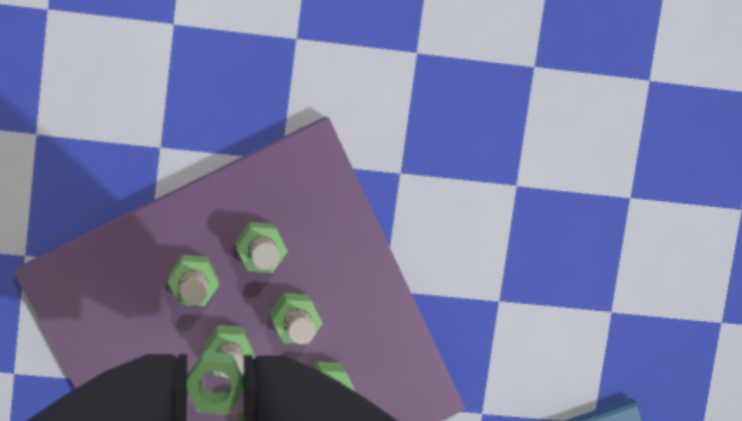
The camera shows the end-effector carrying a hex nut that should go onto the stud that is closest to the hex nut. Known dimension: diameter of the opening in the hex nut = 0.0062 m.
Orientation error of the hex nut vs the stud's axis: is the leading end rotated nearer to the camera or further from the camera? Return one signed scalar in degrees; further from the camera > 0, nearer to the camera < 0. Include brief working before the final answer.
If it were straight, the hex nut would be seen about 26° from end-on
It's seen about 21° from end-on
Its back end leans 26 - 21 = 5° nearer to the camera, so its leading end points further from the camera
Final answer: +5
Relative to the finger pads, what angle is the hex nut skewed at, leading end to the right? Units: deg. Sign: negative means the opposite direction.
+3
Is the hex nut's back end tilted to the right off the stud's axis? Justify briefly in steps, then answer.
Leading end at (216, 376)
10 mm back along its center line: (213, 398)
If it were straight, that would be at (219, 402)
The difference has a component of 5.1 px to the left
At about 5.66 px/mm, that's 5.1 / 5.66 = 0.9 mm
Its back end leans asin(0.9 / 10) = 5° that way, so its leading end points to the right
Final answer: no
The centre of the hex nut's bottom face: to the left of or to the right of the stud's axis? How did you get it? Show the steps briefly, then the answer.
Leading end at (216, 376), stud at (231, 366)
Gap along the axis ≈ 11.8 mm
Pushed straight on, it lands at (213, 351)
Its miss has a component of 15.8 px to the left
Scale that way ≈ 4.75 px/mm
Offset = 15.8 / 4.75 = 3.3 mm
Final answer: left
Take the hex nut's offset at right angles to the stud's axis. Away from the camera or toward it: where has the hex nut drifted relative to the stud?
Toward it
